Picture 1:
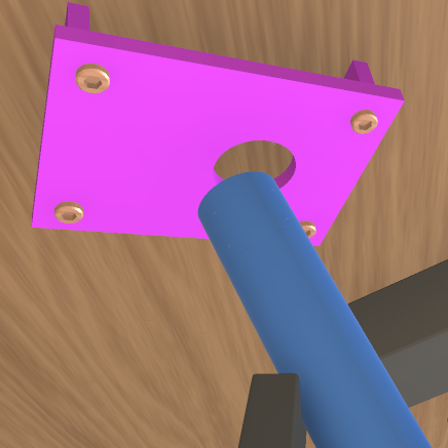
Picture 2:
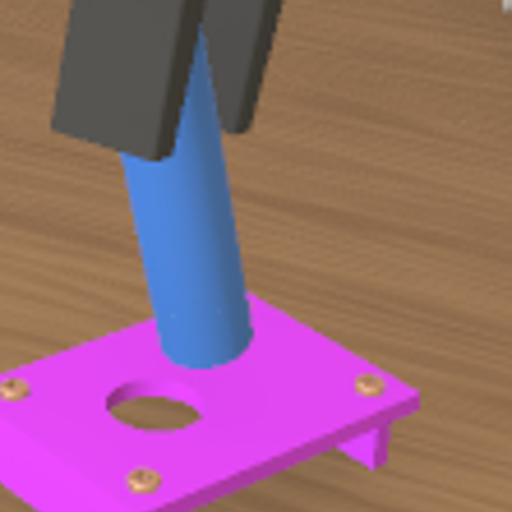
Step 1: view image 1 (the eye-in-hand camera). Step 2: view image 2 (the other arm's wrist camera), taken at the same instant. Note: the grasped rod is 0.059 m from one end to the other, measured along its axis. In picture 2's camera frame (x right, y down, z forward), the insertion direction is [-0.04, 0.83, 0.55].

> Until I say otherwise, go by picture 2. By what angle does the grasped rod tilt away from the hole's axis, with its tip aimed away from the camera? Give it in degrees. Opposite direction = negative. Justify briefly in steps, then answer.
If it were straight, the grasped rod would be seen about 61° from end-on
It's seen about 49° from end-on
Its back end leans 61 - 49 = 12° toward the camera, so its tip points away from the camera
=> 12
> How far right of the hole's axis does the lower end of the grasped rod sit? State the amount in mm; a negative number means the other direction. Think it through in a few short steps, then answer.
Tip at (206, 337), hole at (155, 404)
Gap along the axis ≈ 11.2 mm
Pushed straight in, it lands at (202, 403)
Its miss has a component of 46.7 px right
Scale that way ≈ 6.81 px/mm
Offset = 46.7 / 6.81 = 6.9 mm
=> 6.9
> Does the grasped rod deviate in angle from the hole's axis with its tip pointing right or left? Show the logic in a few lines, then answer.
Tip at (206, 337)
30 mm back along its center line: (175, 171)
If it were straight, that would be at (217, 147)
The difference has a component of 40.5 px left
At about 7.37 px/mm, that's 40.5 / 7.37 = 5.5 mm
Its back end leans asin(5.5 / 30) = 11° that way, so its tip points right
=> Right
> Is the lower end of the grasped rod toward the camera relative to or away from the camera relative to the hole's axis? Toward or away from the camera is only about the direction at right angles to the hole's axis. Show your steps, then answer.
Picture 2: tip at (206, 337), hole at (155, 404)
Picture 1: tip at (237, 200), hole at (255, 169)
Let g be the gap along the axis, d the offset away from picture 2's camera, and s the offset to the right in picture 2
s ≈ 6.9 mm
In picture 2 it looks 10.0 mm out along the axis: 0.85 g + 0.52 d - 0.01 s = 10.0
In picture 1 it looks -3.7 mm across the axis (right is positive): -0.92 d - 0.4 s = -3.7
Solving: g = 11.2 mm, d = 1.0 mm
=> Away
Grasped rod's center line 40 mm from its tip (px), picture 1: (355, 414)
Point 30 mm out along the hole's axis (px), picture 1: (284, 312)
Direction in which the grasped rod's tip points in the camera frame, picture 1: [-0.48, -0.76, 0.43]
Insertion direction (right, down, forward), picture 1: [-0.24, -0.80, 0.56]
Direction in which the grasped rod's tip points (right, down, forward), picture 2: [0.15, 0.70, 0.70]
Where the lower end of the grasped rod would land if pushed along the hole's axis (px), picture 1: (228, 151)
